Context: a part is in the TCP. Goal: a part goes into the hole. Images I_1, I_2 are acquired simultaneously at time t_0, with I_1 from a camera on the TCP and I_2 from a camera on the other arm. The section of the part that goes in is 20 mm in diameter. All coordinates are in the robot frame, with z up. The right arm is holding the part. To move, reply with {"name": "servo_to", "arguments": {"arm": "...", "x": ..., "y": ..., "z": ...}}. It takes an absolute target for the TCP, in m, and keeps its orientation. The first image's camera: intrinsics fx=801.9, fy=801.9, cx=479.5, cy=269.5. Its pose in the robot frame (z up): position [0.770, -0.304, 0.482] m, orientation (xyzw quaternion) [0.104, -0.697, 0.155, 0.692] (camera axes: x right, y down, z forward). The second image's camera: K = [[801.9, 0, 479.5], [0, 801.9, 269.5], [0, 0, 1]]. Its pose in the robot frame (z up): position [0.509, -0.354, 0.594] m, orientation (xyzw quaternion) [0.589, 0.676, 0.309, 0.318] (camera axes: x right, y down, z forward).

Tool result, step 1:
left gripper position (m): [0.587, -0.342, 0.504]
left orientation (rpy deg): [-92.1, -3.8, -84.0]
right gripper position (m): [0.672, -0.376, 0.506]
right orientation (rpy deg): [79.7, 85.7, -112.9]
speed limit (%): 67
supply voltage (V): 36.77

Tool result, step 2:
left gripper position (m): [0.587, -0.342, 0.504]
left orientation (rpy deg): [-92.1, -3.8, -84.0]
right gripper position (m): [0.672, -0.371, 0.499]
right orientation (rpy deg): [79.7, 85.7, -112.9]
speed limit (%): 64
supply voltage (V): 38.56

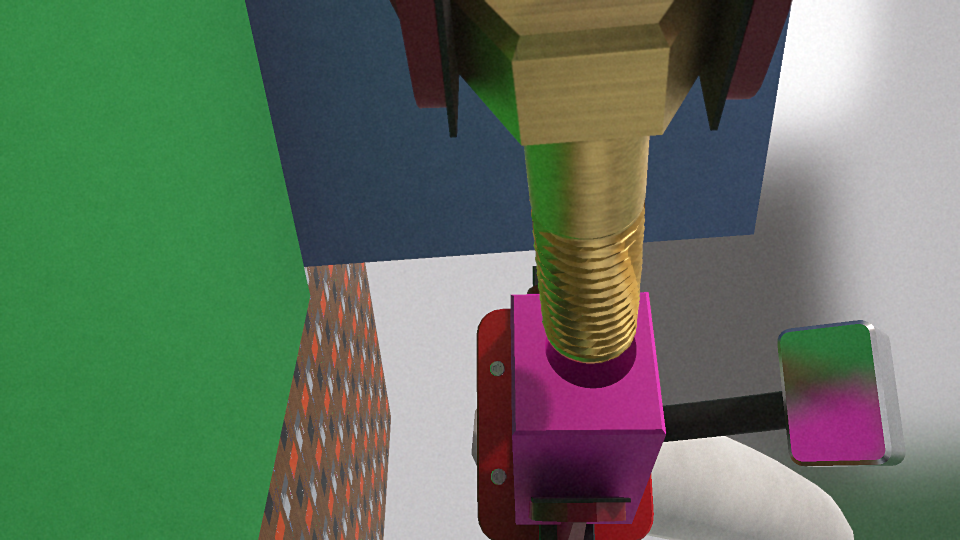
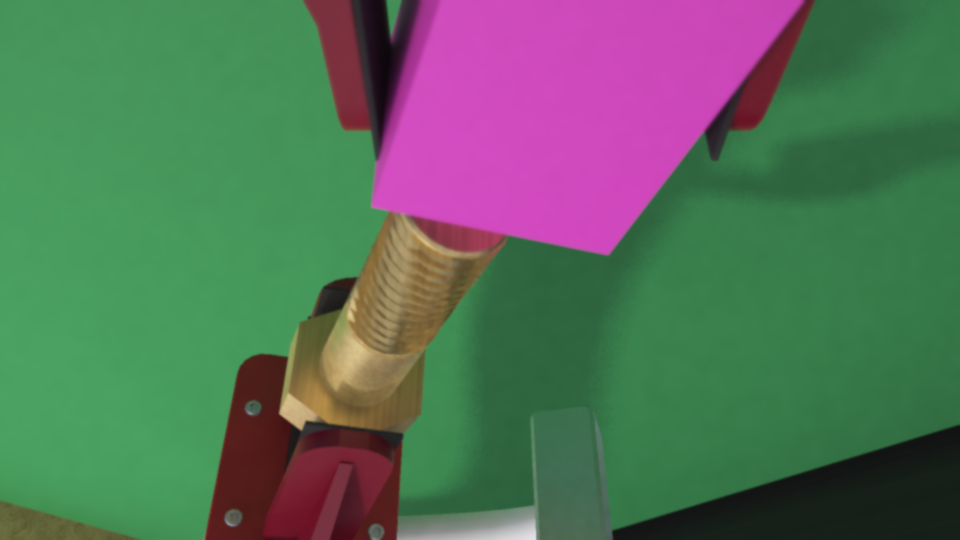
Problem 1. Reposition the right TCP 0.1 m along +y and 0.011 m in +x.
{"name": "servo_to", "arguments": {"arm": "right", "x": 0.683, "y": -0.271, "z": 0.499}}

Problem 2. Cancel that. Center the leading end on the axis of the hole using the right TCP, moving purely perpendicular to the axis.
{"name": "servo_to", "arguments": {"arm": "right", "x": 0.672, "y": -0.373, "z": 0.500}}
